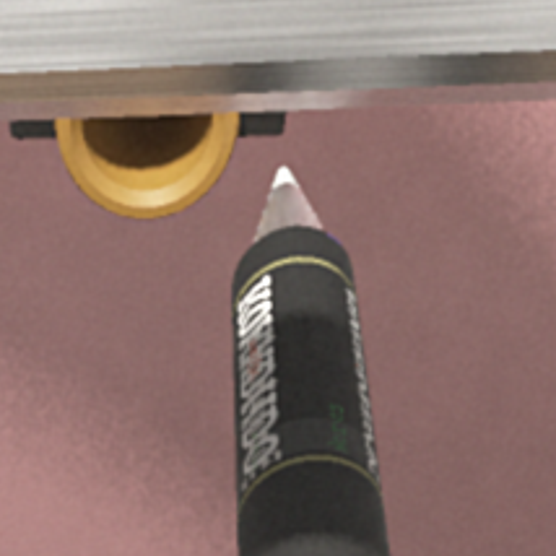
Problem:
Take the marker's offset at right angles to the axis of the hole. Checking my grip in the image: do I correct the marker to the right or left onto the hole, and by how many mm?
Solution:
Left, 18 mm
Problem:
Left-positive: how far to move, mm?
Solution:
18 mm
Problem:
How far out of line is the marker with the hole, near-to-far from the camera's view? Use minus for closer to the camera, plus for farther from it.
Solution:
+8 mm
